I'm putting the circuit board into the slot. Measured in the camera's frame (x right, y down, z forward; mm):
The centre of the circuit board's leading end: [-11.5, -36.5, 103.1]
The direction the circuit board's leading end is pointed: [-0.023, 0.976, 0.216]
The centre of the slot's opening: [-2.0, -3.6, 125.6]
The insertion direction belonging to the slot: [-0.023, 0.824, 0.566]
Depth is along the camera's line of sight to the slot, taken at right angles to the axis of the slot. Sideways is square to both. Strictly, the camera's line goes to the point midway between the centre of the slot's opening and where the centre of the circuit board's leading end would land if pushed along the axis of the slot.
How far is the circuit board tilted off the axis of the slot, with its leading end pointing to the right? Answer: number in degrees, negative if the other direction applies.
-1.2
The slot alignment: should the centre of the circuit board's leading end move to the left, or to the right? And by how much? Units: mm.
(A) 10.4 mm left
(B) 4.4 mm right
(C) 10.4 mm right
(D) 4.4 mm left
C
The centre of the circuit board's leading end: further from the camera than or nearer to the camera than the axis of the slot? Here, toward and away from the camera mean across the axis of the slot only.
Further
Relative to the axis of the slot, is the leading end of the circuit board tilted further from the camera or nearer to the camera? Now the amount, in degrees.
Nearer, 22.0°
